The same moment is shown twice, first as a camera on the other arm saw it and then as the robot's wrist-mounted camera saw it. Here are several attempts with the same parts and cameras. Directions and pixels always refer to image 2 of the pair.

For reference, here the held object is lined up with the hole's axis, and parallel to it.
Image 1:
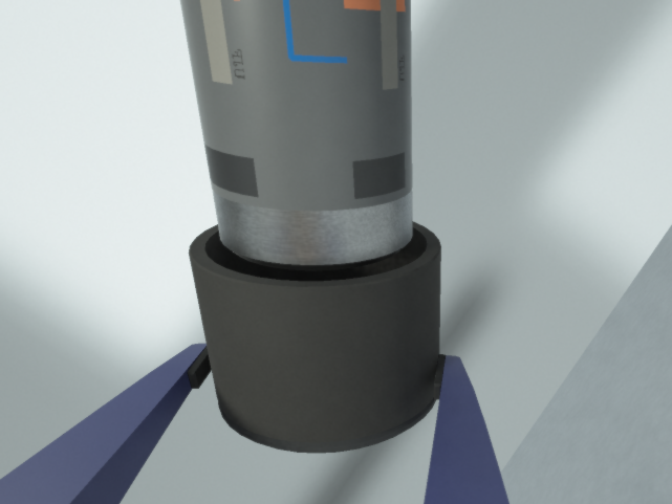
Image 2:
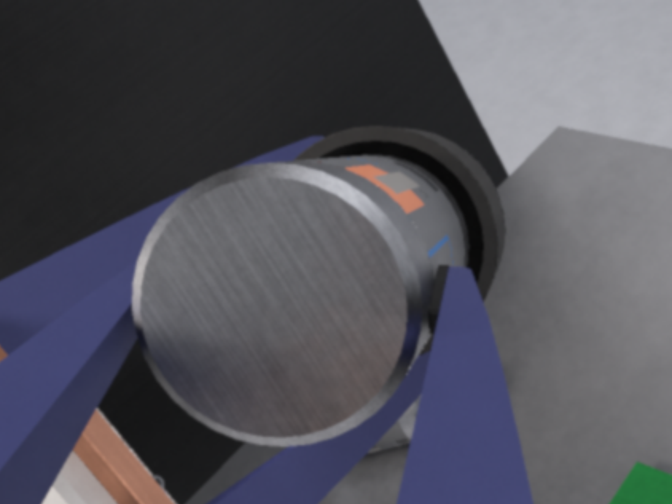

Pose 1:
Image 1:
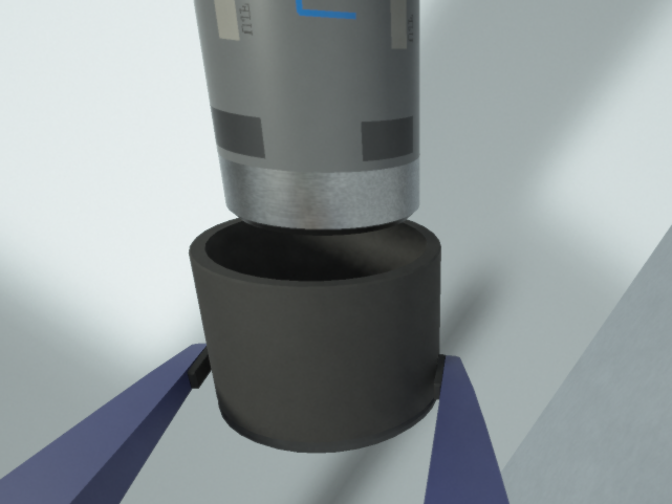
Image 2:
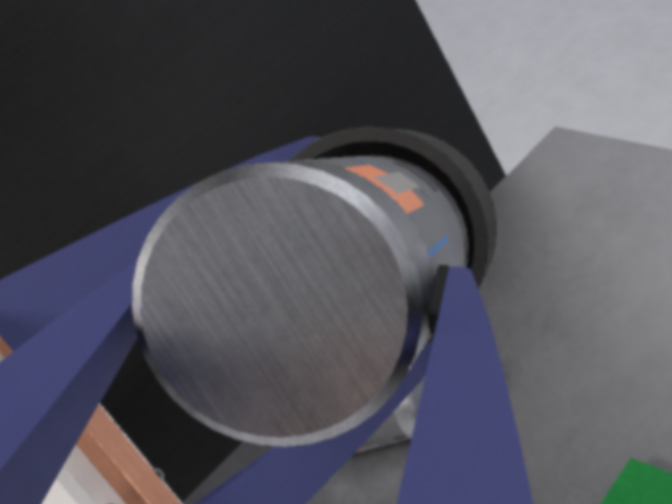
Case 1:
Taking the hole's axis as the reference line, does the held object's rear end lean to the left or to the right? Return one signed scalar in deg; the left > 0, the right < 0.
0
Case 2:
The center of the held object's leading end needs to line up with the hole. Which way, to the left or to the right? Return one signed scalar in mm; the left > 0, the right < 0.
2.6
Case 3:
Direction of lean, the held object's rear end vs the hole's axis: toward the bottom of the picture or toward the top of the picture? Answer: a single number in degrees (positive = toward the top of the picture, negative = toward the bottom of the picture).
0
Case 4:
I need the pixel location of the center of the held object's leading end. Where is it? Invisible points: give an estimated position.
[378, 246]
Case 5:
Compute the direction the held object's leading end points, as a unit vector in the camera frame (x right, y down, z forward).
[-0.04, -0.14, 0.99]

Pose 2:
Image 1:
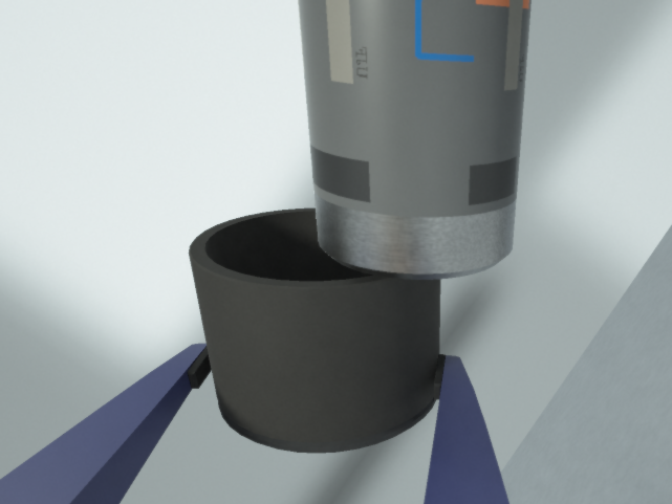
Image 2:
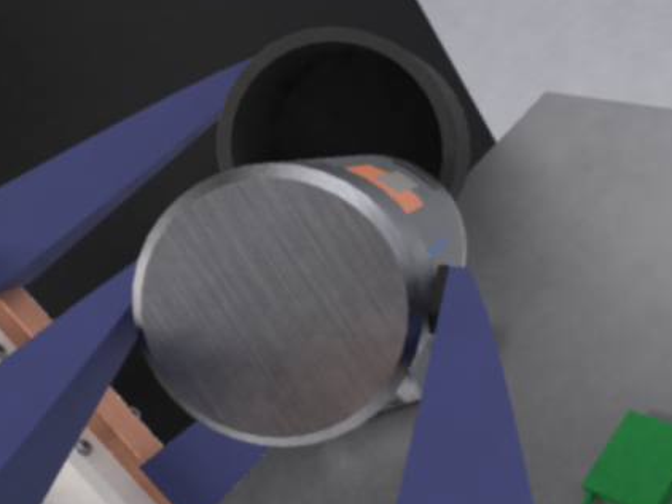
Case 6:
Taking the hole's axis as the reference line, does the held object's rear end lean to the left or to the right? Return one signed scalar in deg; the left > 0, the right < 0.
0
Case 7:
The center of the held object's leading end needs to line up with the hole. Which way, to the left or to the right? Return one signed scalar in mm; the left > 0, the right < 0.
9.1
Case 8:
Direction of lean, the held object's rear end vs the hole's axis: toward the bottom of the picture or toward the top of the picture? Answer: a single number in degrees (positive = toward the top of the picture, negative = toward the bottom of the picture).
0
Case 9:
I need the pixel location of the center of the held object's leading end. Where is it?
[377, 245]
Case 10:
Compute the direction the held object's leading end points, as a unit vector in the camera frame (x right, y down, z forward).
[-0.04, -0.14, 0.99]

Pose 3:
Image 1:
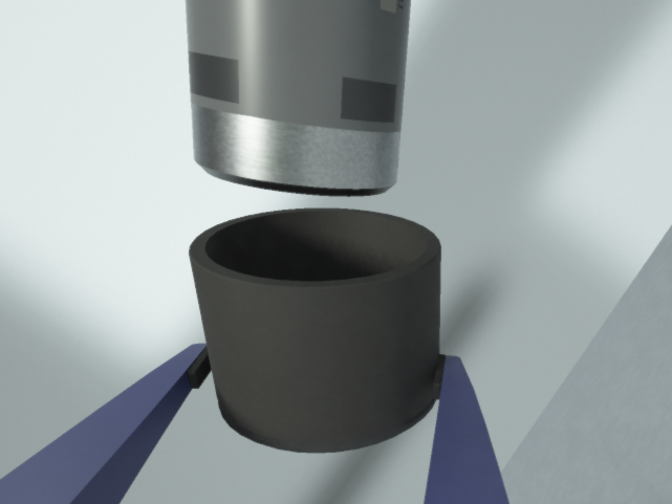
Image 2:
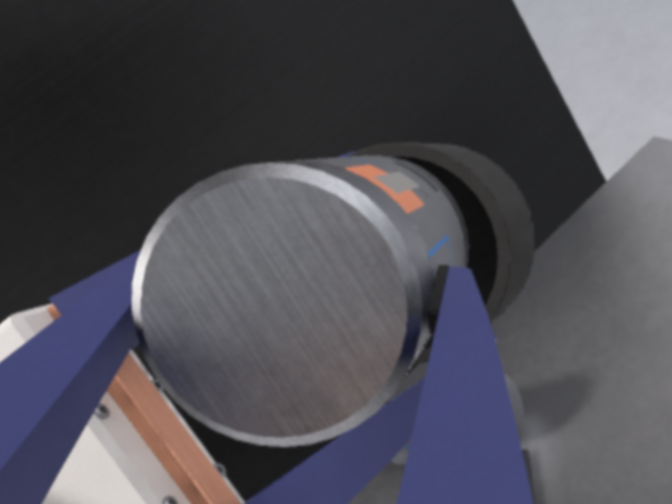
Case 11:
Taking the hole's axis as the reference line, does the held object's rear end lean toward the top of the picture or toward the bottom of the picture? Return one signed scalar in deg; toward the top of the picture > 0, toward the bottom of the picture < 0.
-3
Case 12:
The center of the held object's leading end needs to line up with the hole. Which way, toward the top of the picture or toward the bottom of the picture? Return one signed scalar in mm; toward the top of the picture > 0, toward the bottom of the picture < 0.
-3.9
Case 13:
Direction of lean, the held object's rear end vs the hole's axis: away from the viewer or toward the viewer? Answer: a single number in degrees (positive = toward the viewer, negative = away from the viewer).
7
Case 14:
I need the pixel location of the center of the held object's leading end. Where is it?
[379, 245]
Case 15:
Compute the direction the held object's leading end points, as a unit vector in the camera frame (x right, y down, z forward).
[-0.03, -0.14, 0.99]
